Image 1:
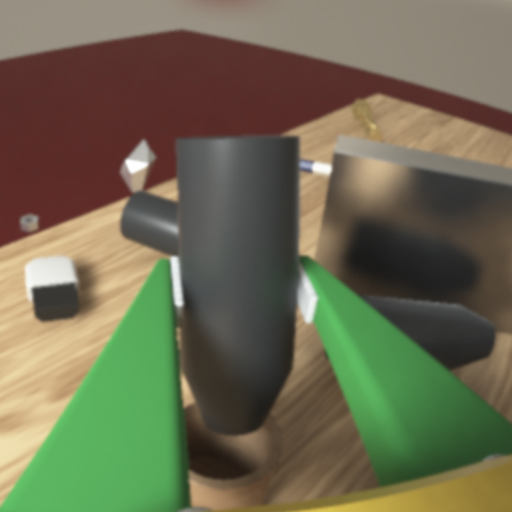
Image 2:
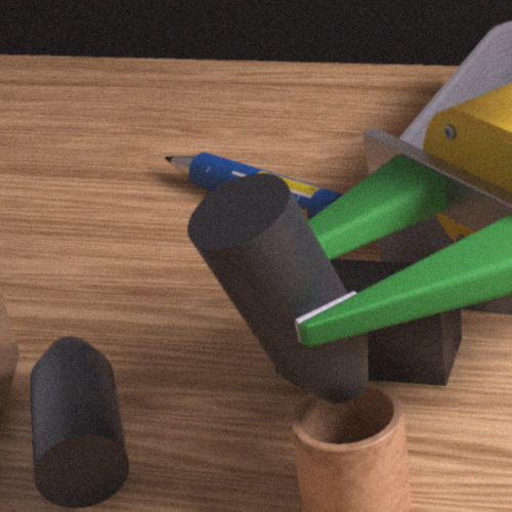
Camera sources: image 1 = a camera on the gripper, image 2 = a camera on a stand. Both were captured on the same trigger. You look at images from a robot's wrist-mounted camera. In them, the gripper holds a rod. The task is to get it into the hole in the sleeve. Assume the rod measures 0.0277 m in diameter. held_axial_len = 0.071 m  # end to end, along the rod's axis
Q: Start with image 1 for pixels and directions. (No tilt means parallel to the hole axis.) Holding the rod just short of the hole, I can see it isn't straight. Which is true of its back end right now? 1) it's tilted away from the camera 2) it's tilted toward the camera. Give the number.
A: 1
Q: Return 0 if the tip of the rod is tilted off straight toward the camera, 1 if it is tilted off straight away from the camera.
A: 0
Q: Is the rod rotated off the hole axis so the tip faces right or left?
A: right
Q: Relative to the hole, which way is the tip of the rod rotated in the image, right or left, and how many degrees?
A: Right, 7 degrees
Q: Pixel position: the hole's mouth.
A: (221,436)
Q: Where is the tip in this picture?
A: (234,419)
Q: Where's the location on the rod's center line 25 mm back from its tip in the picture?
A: (237,332)
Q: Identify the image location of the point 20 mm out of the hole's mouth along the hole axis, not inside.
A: (230,391)
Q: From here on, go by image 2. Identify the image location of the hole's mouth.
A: (346,413)
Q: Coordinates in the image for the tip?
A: (343,382)
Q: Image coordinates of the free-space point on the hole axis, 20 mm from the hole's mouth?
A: (340,358)
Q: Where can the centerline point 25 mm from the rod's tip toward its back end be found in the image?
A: (310,328)
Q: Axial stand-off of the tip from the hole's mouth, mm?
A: 10 mm
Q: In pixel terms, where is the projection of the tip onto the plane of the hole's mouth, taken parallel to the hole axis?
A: (346,408)
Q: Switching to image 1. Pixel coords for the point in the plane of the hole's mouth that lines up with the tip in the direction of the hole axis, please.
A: (230,439)
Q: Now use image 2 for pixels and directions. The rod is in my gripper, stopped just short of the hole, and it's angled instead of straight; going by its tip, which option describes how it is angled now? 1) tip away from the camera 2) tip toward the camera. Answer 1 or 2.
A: 1
